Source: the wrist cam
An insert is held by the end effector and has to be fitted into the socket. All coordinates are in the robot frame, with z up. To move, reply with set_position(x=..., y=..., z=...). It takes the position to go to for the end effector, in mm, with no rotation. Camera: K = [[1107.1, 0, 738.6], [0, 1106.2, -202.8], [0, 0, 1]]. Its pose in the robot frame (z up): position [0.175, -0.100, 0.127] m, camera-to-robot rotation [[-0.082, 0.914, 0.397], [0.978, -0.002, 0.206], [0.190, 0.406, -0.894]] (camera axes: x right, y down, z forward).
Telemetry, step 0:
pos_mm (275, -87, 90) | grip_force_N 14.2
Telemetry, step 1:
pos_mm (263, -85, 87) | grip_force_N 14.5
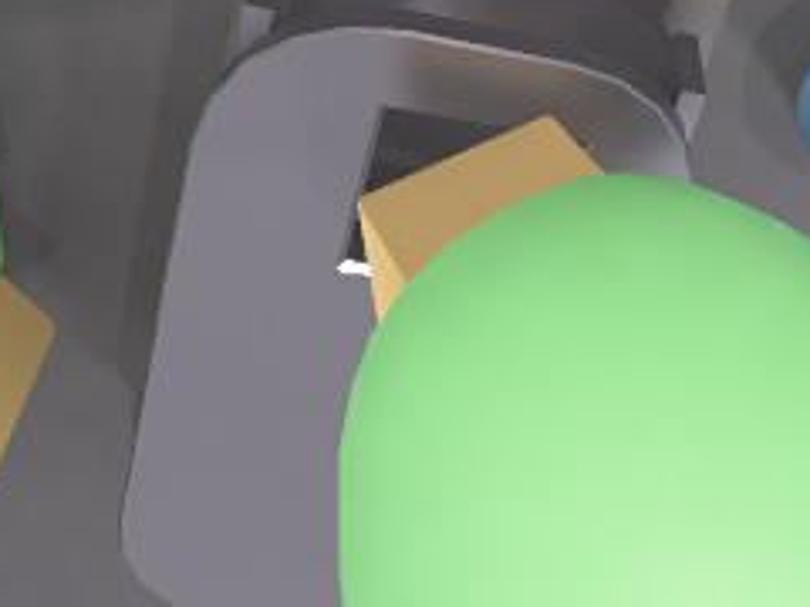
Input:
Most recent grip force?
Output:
14.5 N
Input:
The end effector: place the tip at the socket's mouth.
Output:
set_position(x=266, y=-85, z=80)
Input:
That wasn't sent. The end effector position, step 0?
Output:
(275, -87, 90)
